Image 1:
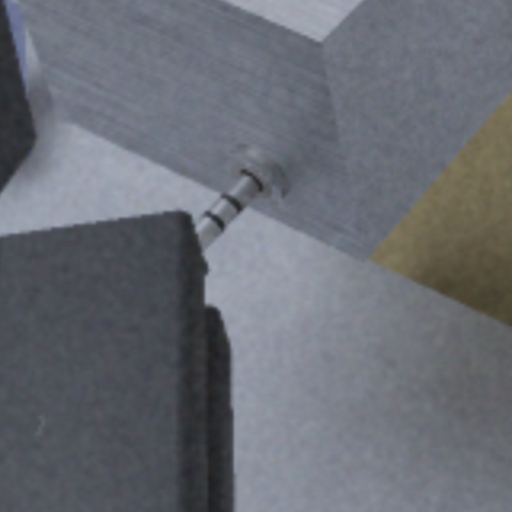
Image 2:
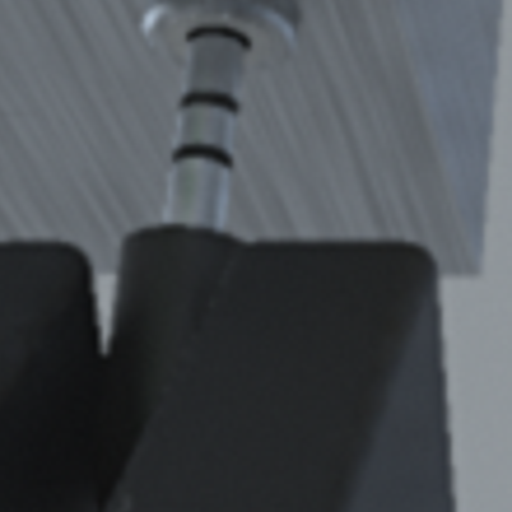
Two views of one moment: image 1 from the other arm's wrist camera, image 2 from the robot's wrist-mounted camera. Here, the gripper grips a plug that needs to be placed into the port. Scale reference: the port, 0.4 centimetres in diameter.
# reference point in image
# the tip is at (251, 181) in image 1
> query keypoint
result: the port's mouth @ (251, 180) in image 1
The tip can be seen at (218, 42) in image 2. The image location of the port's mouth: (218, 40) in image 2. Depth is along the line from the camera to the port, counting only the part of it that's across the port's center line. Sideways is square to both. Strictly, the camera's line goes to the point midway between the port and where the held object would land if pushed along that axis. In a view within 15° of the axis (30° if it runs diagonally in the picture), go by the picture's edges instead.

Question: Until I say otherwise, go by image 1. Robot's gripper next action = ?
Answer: It's lined up and straight, so slide it straight in.
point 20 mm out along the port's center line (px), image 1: (152, 284)
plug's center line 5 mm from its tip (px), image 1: (228, 206)
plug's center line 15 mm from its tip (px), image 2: (188, 270)
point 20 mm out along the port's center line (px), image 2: (179, 349)
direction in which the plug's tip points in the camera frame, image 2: [0.03, -0.94, 0.35]
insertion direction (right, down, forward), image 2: [0.03, -0.94, 0.35]
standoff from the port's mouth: 0 mm
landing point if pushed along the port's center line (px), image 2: (218, 39)
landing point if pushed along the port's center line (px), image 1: (252, 181)
